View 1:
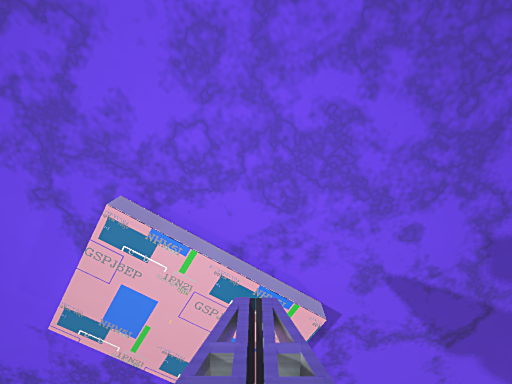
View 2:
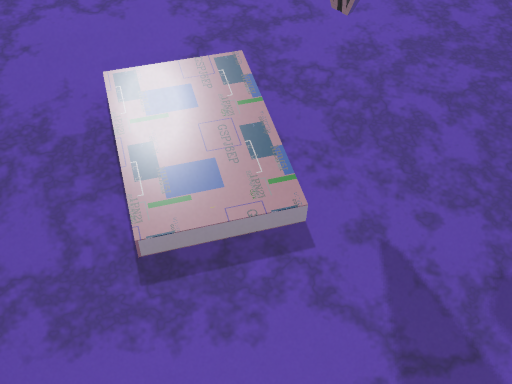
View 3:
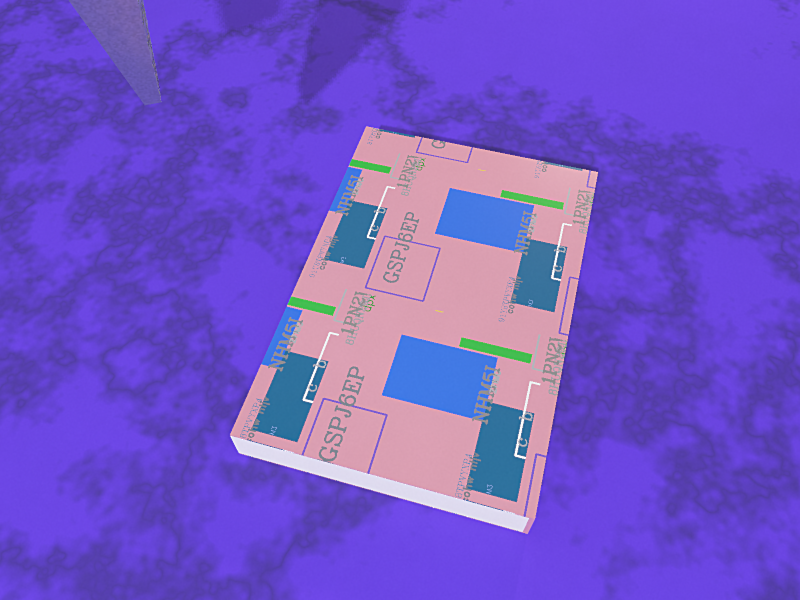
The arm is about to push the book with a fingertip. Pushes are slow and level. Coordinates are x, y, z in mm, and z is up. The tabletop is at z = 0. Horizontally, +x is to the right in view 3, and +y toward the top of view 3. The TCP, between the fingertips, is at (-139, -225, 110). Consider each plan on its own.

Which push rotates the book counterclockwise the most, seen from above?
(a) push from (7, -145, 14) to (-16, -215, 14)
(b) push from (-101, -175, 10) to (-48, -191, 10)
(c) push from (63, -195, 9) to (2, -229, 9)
(c)

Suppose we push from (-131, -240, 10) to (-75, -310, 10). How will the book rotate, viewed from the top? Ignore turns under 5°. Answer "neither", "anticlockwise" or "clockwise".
anticlockwise

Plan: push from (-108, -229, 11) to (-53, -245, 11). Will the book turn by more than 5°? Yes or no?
No

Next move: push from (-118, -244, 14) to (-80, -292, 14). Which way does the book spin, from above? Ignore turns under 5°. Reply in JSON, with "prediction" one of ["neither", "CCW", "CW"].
{"prediction": "CCW"}

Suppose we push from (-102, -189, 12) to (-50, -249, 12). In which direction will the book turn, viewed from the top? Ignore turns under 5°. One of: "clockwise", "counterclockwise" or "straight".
counterclockwise

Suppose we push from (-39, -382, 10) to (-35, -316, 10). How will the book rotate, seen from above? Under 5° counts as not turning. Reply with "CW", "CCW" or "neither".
neither

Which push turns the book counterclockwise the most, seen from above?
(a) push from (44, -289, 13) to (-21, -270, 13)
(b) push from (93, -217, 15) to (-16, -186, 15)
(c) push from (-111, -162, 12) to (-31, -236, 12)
(b)

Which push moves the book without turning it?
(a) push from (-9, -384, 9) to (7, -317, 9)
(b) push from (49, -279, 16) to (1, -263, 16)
(b)

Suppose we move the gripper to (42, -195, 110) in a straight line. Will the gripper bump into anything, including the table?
No
